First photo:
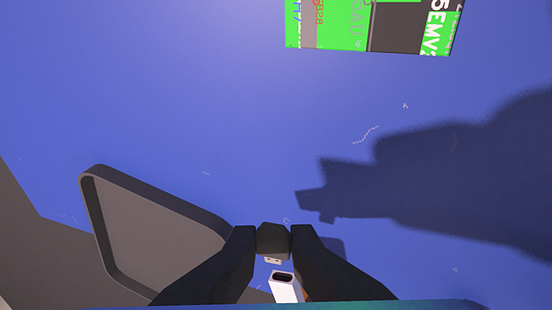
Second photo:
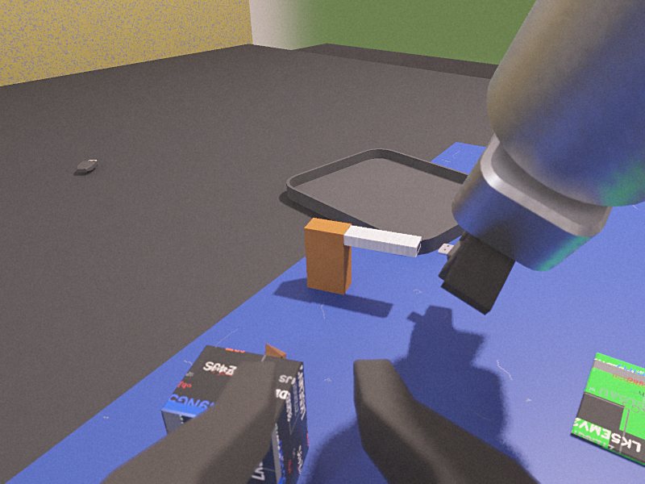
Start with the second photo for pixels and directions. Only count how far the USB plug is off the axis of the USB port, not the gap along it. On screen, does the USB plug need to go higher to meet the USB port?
No

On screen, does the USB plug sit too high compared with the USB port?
Yes

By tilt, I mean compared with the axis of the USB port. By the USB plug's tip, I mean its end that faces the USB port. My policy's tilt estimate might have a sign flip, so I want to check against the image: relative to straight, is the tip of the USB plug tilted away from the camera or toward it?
The tip is tilted away from the camera.

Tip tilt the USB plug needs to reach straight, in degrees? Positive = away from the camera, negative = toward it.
-18°

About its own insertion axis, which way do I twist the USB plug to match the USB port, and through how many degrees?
Clockwise, through 8 degrees.

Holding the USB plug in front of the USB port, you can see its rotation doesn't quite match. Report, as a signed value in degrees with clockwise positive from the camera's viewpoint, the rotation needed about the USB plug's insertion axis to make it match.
+8 degrees

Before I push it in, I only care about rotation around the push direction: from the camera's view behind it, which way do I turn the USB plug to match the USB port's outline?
Clockwise

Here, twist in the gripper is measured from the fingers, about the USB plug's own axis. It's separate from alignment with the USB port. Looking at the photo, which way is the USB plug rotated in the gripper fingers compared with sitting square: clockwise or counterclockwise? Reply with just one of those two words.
clockwise
